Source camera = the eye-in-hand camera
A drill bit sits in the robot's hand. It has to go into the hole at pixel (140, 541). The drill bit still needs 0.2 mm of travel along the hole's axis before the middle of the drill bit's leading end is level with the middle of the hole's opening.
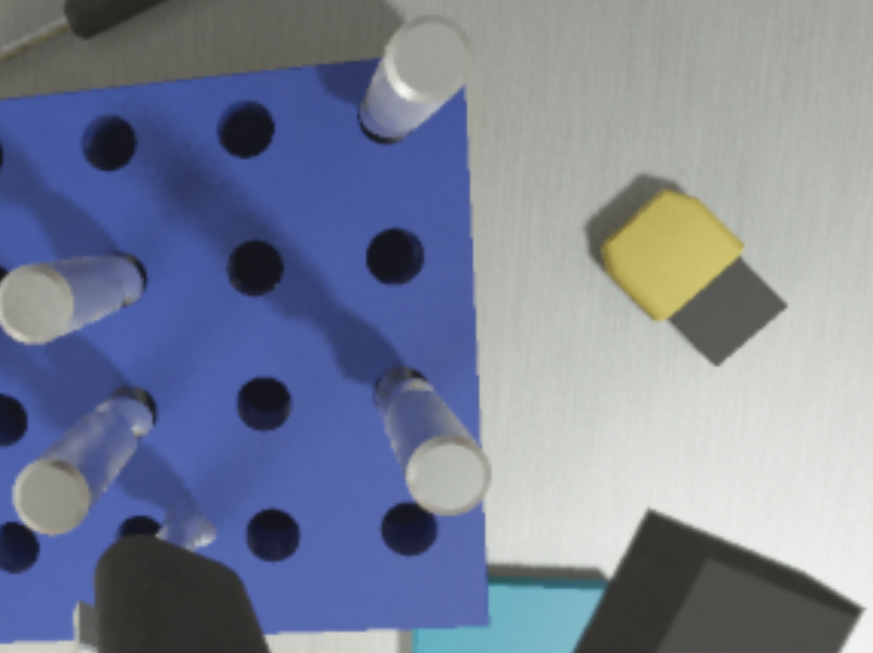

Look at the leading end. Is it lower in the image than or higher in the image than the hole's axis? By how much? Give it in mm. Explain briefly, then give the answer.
Leading end at (192, 519), hole at (140, 541)
Gap along the axis ≈ 0.2 mm
Pushed straight in, it lands at (192, 519)
Its miss has a component of 24.4 px up in the image
Scale that way ≈ 4.79 px/mm
Offset = 24.4 / 4.79 = 5.1 mm
Answer: Higher, 5.1 mm
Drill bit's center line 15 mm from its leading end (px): (186, 535)
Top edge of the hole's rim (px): (141, 515)
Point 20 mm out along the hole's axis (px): (128, 565)
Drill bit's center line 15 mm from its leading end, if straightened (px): (186, 535)
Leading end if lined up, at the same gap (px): (140, 541)
